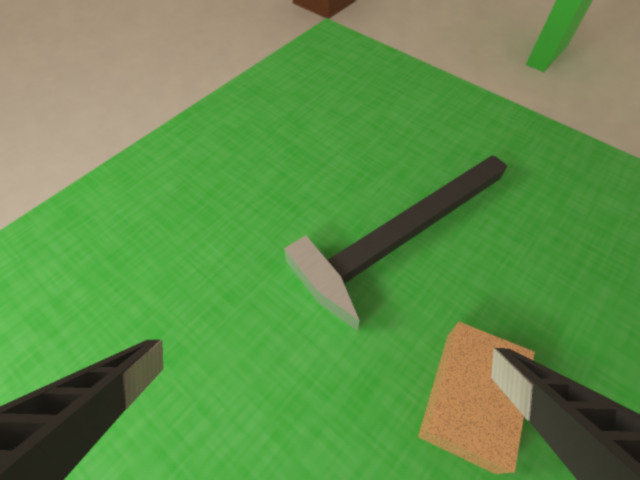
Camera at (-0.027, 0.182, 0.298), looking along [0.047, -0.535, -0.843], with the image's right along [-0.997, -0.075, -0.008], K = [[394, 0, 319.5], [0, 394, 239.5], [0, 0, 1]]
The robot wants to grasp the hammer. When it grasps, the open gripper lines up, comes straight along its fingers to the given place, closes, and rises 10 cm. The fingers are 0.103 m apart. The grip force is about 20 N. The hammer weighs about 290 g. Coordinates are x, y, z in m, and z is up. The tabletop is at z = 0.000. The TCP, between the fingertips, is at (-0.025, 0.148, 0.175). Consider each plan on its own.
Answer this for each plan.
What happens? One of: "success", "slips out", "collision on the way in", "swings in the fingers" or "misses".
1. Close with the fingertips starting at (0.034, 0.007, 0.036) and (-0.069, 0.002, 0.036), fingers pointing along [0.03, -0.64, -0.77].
misses
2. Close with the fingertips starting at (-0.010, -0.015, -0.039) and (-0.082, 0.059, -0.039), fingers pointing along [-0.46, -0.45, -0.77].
collision on the way in
